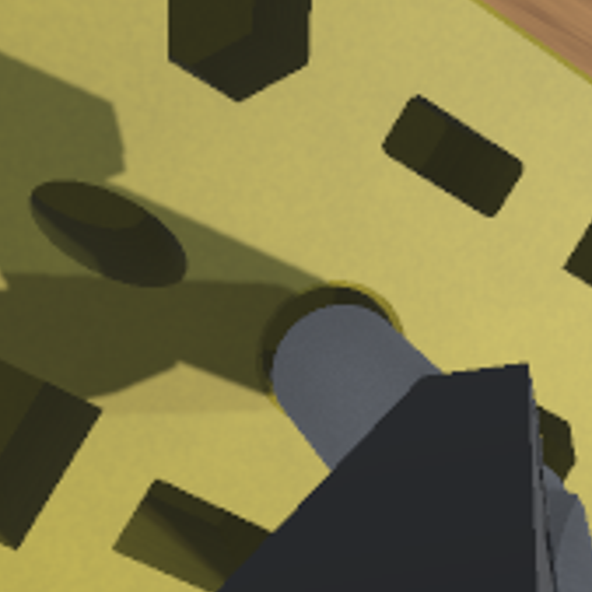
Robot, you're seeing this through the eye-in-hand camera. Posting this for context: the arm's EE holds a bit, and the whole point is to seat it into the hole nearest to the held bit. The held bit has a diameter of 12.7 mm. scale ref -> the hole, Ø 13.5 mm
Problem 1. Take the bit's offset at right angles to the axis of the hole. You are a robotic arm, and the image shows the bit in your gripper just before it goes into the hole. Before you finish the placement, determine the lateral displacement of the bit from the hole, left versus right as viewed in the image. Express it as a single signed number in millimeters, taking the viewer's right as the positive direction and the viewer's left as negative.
-1.2 mm
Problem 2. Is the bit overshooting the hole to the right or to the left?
left
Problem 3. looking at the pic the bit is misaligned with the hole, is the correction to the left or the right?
to the right
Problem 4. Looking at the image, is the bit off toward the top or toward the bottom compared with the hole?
It's off toward the top of the image.
